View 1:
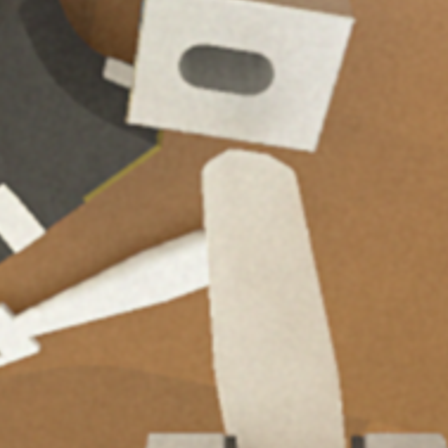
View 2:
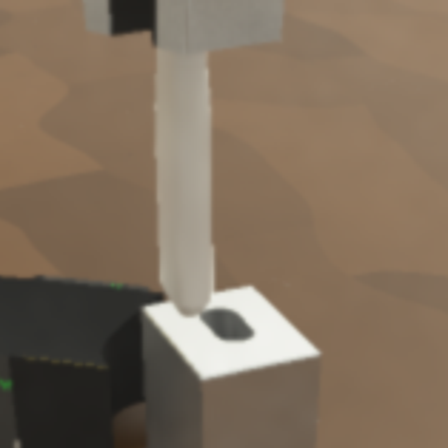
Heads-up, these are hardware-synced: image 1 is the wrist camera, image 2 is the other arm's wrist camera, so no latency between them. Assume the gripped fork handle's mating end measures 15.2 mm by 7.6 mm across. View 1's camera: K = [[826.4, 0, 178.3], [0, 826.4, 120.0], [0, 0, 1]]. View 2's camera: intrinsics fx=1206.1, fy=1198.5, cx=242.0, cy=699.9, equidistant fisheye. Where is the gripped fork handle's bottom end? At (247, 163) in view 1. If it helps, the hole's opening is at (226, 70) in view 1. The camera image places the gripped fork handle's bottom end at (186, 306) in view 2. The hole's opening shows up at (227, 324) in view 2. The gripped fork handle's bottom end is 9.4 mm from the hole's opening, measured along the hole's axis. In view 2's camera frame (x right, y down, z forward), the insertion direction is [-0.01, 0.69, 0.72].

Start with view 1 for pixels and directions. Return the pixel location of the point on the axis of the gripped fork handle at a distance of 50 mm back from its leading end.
(285, 432)
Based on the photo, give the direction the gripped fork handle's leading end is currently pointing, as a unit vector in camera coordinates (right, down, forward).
[-0.02, -0.57, 0.82]
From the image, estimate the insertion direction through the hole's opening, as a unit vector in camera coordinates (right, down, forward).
[0.04, -0.53, 0.84]
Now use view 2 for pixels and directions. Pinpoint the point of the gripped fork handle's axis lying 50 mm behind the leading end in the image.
(182, 73)
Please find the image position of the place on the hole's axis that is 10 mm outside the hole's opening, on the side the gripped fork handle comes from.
(227, 282)
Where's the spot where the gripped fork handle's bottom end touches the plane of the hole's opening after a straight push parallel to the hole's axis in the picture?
(186, 346)
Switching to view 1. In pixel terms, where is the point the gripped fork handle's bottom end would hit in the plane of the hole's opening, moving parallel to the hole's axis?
(245, 132)
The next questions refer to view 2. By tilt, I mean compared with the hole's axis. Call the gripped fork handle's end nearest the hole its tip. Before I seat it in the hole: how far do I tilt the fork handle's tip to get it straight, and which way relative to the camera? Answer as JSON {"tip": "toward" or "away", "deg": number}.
{"tip": "toward", "deg": 4.4}
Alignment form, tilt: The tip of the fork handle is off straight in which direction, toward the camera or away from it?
The tip is off straight by 4.4° away from the camera.
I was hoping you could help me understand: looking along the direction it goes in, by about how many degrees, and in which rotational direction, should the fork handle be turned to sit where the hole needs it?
2.9° counterclockwise
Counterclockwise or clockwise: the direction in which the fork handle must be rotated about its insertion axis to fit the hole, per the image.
counterclockwise
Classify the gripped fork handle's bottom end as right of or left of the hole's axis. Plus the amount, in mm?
left, 8 mm
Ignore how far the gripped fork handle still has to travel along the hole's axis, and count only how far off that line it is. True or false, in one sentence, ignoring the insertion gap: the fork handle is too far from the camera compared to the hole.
False, it is not too far from the camera.
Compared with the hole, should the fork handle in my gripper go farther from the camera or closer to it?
It should go farther from the camera.
